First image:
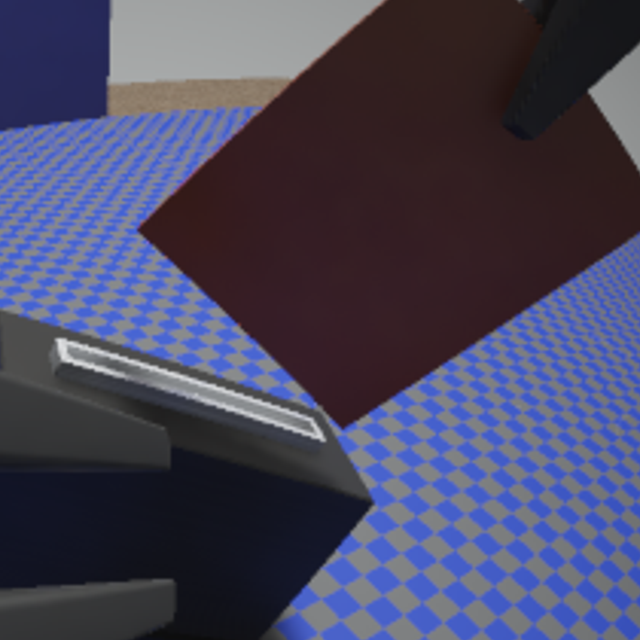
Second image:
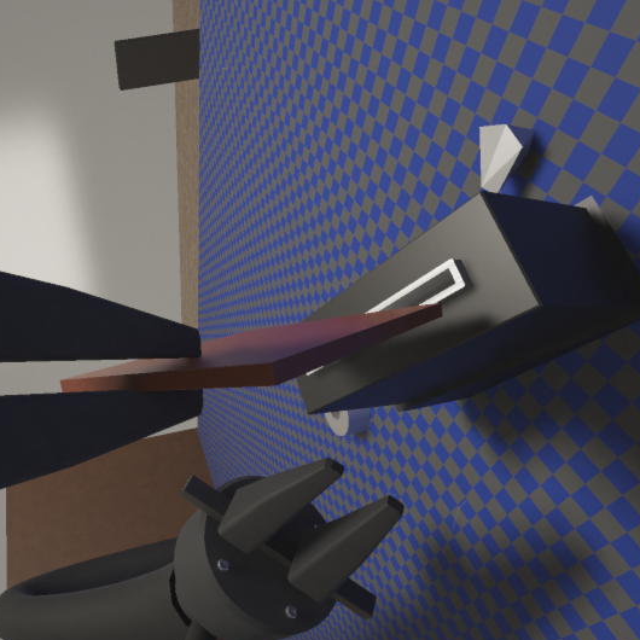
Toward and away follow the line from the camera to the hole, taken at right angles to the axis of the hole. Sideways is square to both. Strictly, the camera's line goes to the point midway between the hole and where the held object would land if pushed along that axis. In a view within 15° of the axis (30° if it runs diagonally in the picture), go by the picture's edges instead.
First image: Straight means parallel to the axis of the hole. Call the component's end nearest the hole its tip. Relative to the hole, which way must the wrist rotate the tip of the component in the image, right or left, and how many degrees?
Right, 19 degrees
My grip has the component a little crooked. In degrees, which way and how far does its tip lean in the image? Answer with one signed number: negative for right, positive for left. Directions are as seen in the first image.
19°
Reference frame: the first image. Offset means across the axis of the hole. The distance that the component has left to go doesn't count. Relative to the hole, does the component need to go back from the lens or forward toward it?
Forward toward the lens, 1 mm.
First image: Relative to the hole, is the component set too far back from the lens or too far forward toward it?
Too far back from the lens, 1 mm.
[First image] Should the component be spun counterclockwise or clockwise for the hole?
Counterclockwise
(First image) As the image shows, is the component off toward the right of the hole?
Yes
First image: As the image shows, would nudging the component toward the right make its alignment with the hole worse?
Yes
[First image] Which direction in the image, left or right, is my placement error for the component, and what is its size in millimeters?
Right, 2 mm
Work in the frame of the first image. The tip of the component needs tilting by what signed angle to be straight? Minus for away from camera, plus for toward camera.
+7°
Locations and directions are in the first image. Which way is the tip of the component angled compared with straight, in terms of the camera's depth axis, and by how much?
Away from the camera, 7°
